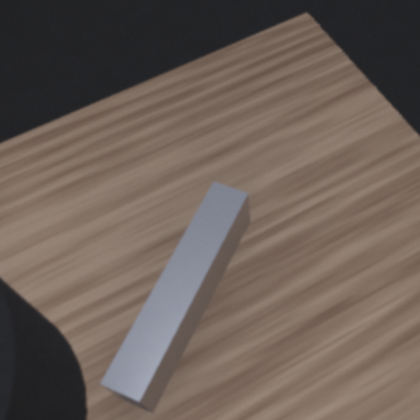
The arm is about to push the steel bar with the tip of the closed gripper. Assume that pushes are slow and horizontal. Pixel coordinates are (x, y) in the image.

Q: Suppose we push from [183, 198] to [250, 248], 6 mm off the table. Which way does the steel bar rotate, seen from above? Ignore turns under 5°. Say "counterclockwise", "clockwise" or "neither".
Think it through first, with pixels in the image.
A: In the image, it goes mostly right.
The center of mass is at [184, 292]. Projected to the push's height, it's at [187, 298].
The push's line passes above the center of mass.
Pushing right, above the center of mass, turns it clockwise.
Answer: clockwise
